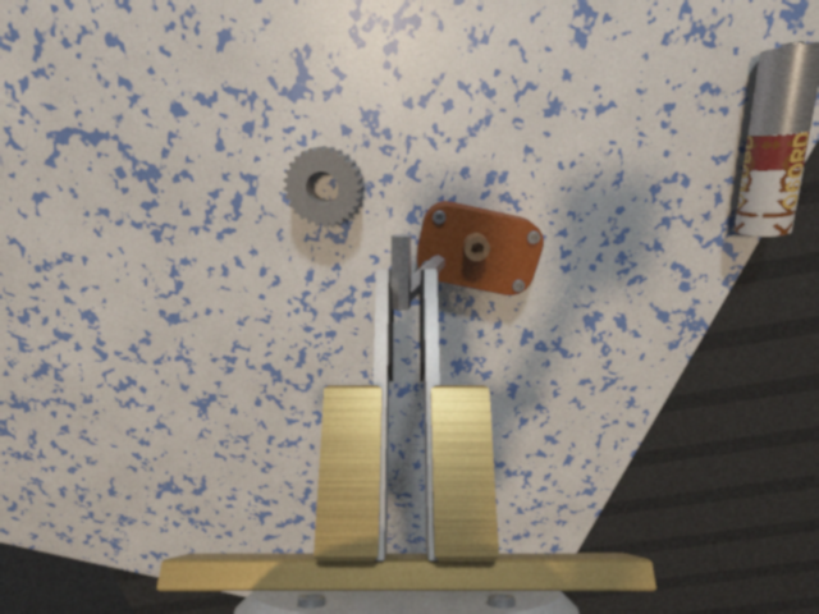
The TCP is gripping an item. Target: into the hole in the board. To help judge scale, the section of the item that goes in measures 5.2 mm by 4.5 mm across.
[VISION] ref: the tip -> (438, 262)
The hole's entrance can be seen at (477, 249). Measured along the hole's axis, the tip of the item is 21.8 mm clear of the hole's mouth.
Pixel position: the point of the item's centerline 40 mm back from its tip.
(407, 292)
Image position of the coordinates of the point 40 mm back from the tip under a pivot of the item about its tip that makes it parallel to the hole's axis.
(444, 301)
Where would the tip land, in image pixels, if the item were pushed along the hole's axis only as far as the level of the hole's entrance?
(435, 247)
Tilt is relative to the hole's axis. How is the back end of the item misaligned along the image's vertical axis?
Tilted up
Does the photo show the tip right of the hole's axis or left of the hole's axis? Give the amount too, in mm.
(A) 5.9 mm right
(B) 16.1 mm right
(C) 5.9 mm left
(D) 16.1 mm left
D
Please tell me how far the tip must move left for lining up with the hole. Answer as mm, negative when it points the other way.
-16.1
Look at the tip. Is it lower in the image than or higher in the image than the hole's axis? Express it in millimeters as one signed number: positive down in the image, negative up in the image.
-0.5
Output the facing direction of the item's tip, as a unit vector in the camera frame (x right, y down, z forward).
[0.27, -0.31, 0.91]
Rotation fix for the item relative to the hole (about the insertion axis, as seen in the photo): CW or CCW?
CW
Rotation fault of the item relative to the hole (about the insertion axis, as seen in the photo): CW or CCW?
CCW
